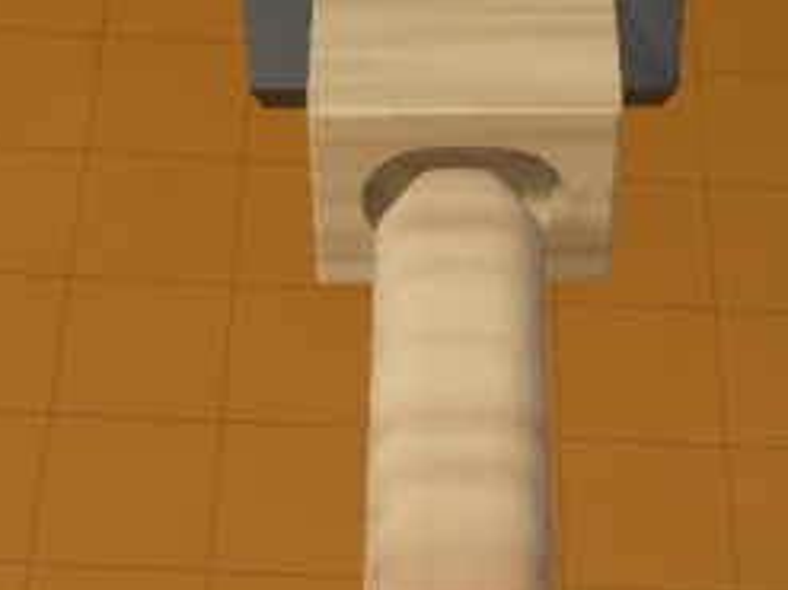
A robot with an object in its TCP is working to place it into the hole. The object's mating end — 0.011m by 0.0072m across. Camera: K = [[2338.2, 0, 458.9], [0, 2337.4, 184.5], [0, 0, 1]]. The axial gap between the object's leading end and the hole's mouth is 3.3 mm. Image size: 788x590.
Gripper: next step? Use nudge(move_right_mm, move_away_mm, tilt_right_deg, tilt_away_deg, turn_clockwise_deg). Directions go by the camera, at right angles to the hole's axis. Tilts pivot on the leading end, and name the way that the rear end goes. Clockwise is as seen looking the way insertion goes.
nudge(0.4, 4.3, 0, -1, 0)

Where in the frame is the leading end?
[459, 191]

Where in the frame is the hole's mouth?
[464, 201]

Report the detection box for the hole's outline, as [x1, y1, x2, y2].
[362, 147, 567, 253]

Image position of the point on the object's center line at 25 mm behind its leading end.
[459, 494]

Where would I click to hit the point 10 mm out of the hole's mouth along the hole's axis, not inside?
[466, 308]

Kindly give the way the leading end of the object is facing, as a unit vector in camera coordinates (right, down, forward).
[0.00, -0.72, 0.69]

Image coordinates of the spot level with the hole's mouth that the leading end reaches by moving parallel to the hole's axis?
[458, 157]
